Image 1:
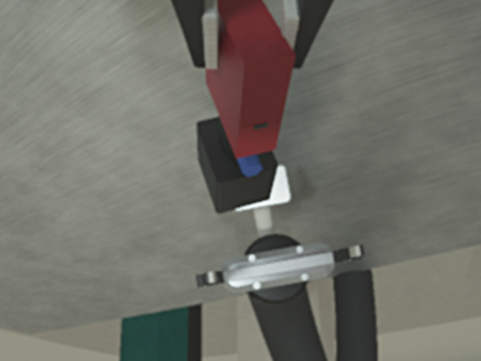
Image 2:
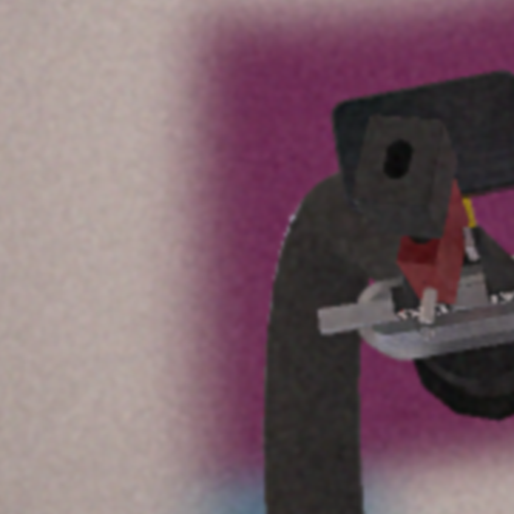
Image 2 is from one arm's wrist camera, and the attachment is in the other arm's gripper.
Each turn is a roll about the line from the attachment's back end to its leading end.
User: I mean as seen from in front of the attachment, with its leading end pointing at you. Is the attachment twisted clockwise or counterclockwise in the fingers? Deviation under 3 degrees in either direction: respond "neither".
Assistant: clockwise

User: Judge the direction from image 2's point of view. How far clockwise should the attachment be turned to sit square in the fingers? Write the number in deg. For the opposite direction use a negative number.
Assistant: -17.8

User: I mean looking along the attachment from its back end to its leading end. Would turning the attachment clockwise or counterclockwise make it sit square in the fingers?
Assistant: clockwise
